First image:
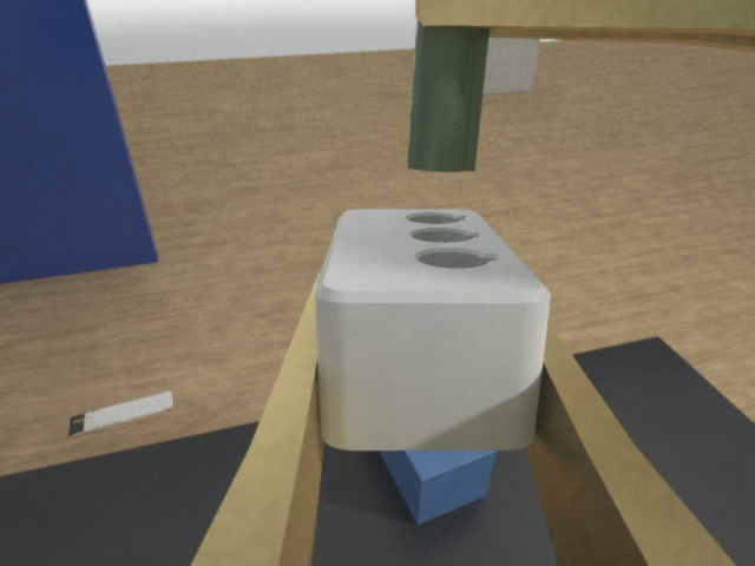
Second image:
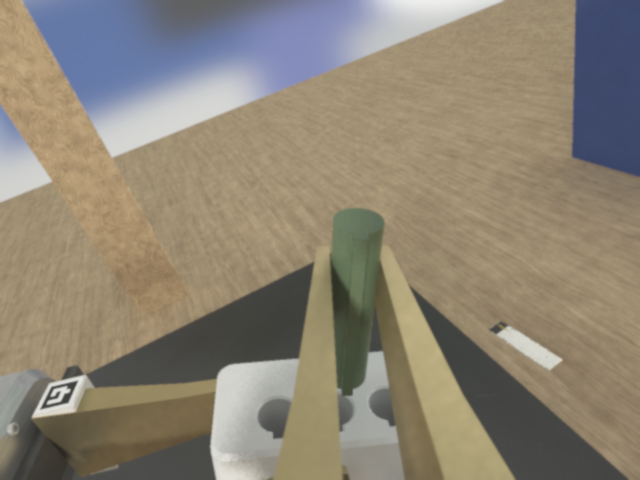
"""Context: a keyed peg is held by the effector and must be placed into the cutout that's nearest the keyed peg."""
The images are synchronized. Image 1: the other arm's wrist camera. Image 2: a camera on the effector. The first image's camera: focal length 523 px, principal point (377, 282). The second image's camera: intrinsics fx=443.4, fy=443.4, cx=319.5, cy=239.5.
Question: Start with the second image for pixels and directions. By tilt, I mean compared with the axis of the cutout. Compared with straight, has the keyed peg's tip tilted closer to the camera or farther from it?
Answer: Farther from the camera.

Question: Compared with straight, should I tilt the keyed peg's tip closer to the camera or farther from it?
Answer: Closer to the camera.

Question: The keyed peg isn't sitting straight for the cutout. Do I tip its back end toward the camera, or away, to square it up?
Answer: Away

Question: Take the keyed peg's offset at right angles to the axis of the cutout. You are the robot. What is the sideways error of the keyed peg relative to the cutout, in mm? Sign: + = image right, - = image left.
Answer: +3.5 mm

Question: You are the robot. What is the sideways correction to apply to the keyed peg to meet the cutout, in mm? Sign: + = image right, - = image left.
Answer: -3.5 mm

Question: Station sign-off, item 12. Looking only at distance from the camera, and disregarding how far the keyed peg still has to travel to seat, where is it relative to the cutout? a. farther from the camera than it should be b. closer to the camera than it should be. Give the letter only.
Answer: a

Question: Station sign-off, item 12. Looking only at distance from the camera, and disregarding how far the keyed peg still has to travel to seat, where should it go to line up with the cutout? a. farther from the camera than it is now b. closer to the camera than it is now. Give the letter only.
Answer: b

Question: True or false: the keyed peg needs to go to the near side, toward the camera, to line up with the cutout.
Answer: True

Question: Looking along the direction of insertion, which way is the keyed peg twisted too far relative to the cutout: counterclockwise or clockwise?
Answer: clockwise
